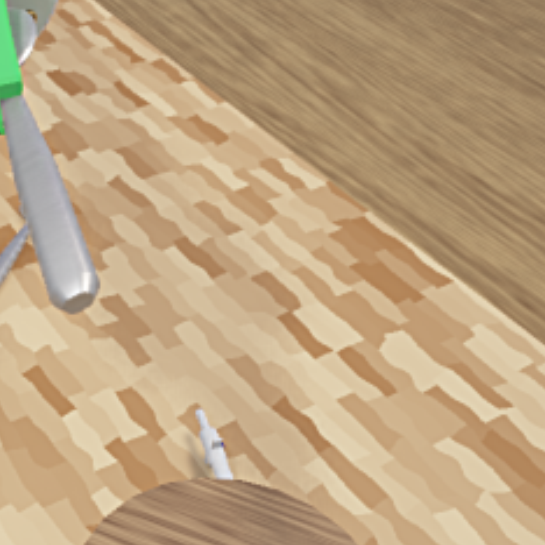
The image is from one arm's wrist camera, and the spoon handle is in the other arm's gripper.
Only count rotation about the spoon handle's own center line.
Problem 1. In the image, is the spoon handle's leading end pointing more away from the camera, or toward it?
Toward
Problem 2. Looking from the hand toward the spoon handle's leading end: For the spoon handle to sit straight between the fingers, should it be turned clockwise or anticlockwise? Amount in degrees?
23° anticlockwise
